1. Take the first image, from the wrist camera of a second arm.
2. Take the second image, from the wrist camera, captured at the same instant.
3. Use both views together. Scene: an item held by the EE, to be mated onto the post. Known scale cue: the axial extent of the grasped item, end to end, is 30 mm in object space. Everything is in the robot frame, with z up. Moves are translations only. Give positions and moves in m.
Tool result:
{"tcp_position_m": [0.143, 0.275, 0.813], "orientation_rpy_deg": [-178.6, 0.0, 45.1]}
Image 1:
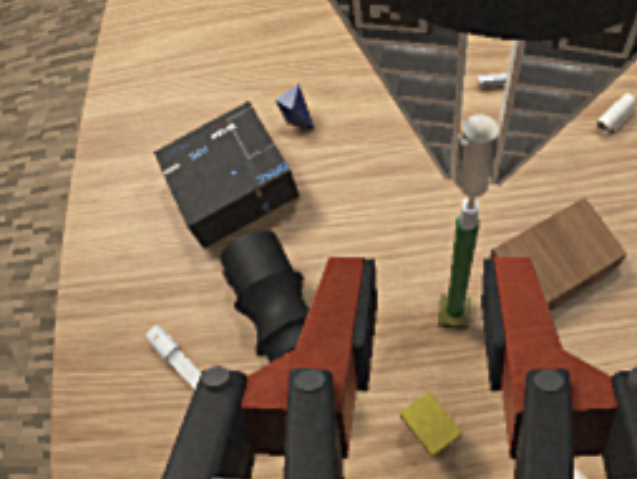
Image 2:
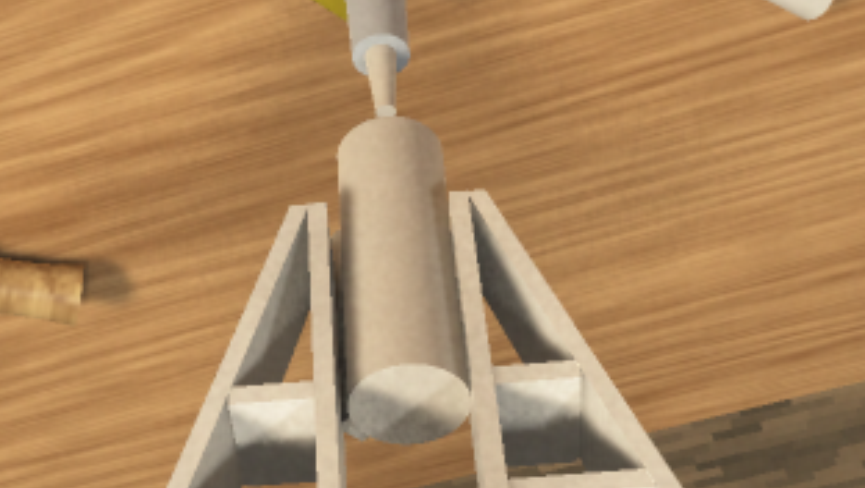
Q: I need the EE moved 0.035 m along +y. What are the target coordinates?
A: [0.143, 0.310, 0.813]

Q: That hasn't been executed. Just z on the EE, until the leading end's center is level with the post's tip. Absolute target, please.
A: [0.143, 0.275, 0.807]
